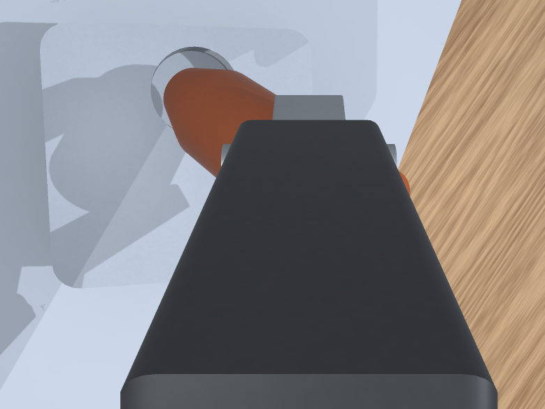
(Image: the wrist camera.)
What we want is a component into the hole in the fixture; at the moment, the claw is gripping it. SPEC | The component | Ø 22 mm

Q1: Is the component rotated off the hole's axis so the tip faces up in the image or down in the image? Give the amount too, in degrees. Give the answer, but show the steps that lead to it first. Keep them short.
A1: Tip at [188, 94]
20 mm back along its center line: [234, 128]
If it were straight, that would be at [194, 92]
The difference has a component of 35.5 px down in the image
At about 4.69 px/mm, that's 35.5 / 4.69 = 7.6 mm
Its back end leans asin(7.6 / 20) = 22° that way, so its tip points up in the image
=> Up, 22 deg
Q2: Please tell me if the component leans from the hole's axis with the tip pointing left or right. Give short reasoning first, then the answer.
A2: Tip at [188, 94]
20 mm back along its center line: [234, 128]
If it were straight, that would be at [194, 92]
The difference has a component of 41.4 px right
At about 4.69 px/mm, that's 41.4 / 4.69 = 8.8 mm
Its back end leans asin(8.8 / 20) = 26° that way, so its tip points left
=> Left
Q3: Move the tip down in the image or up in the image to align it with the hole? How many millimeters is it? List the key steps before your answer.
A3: Tip at [188, 94], hole at [195, 91]
Gap along the axis ≈ 10.3 mm
Pushed straight in, it lands at [186, 95]
Its miss has a component of 3.8 px down in the image
Scale that way ≈ 3.94 px/mm
Offset = 3.8 / 3.94 = 1.0 mm
=> Up, 1.0 mm
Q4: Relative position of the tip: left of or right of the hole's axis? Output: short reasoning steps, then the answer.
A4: Tip at [188, 94], hole at [195, 91]
Gap along the axis ≈ 10.3 mm
Pushed straight in, it lands at [186, 95]
Its miss has a component of 10.0 px left
Scale that way ≈ 3.96 px/mm
Offset = 10.0 / 3.96 = 2.5 mm
=> Left
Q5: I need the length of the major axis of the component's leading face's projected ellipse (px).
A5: 56 px
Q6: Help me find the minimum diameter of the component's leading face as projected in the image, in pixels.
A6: 45 px
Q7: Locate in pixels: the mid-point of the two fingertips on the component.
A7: [308, 173]
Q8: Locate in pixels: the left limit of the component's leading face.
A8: [163, 99]
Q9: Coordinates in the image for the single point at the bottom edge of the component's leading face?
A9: [183, 120]
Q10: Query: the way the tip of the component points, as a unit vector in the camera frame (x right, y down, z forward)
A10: [-0.63, -0.46, 0.62]
